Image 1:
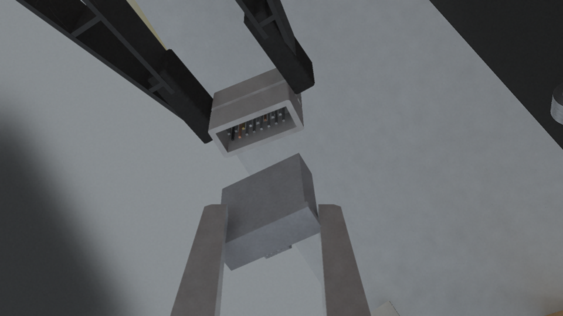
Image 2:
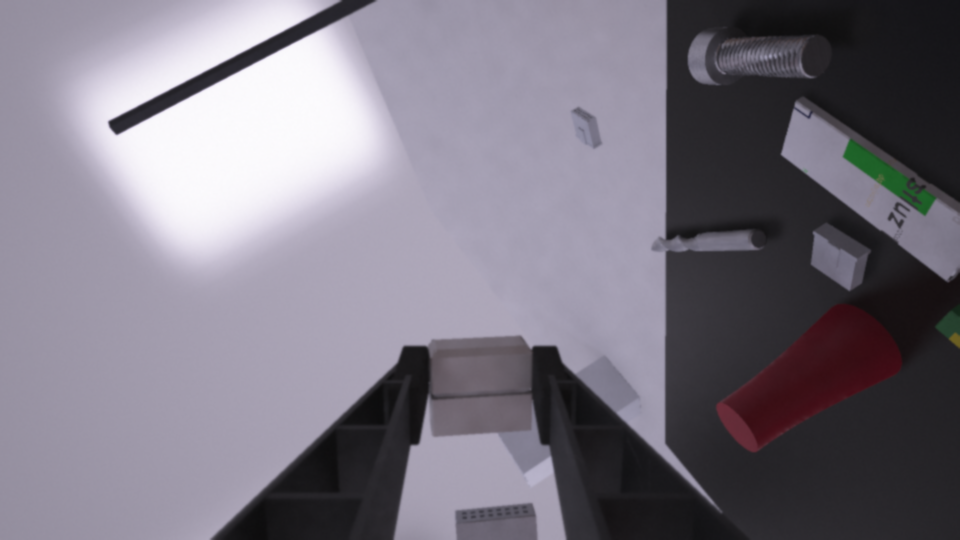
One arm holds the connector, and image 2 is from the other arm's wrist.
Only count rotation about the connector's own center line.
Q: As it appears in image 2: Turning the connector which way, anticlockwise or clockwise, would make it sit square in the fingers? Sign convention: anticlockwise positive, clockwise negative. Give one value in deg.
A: 28

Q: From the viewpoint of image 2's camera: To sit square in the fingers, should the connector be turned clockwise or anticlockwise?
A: Anticlockwise

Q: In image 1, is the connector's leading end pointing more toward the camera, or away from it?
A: Away
